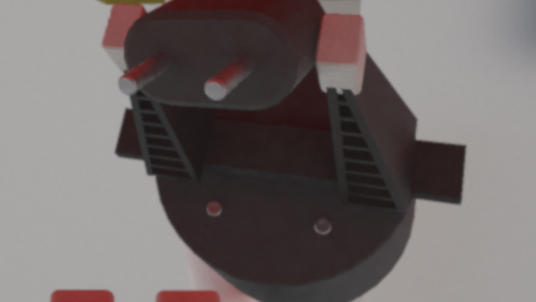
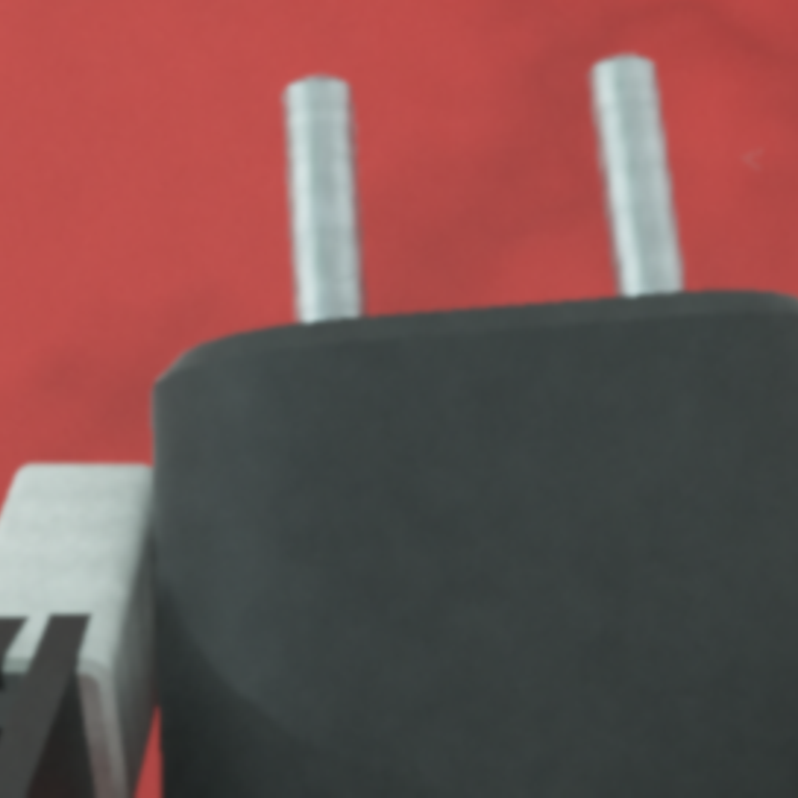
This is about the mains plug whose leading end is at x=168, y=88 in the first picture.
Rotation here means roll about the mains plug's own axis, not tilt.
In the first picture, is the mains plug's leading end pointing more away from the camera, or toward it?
toward

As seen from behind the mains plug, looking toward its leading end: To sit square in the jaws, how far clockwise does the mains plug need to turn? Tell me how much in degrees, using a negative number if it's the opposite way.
-5

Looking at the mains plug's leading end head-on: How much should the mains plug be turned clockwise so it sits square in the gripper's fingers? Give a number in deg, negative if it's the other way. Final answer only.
5
